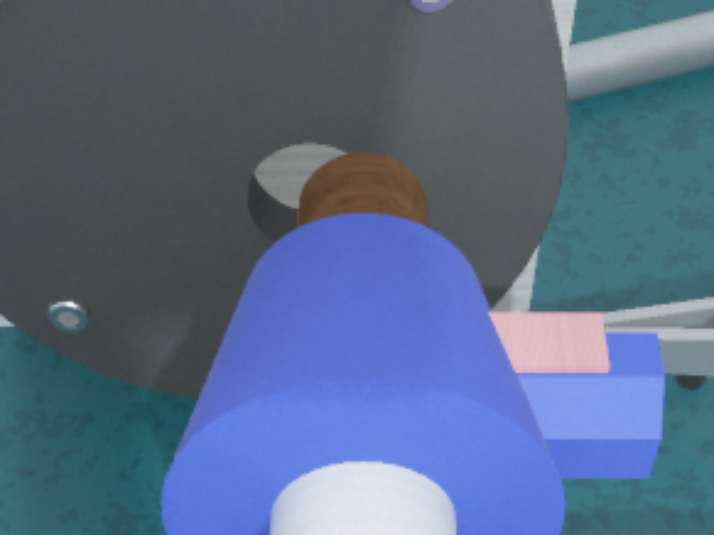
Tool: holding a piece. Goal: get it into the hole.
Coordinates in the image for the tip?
(363, 205)

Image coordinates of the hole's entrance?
(312, 201)

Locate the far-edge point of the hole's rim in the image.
(312, 253)

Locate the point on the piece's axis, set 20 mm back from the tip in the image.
(363, 332)

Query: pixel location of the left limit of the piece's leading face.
(302, 204)

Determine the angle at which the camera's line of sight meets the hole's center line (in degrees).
37.8

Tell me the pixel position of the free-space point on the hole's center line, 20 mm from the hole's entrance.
(307, 324)

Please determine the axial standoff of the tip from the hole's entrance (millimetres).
3.4

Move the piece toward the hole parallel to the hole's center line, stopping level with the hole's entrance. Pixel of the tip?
(363, 186)

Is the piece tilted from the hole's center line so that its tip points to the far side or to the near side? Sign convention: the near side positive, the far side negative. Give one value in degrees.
0.0

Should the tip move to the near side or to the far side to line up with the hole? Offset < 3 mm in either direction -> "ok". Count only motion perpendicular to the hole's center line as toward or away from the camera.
ok
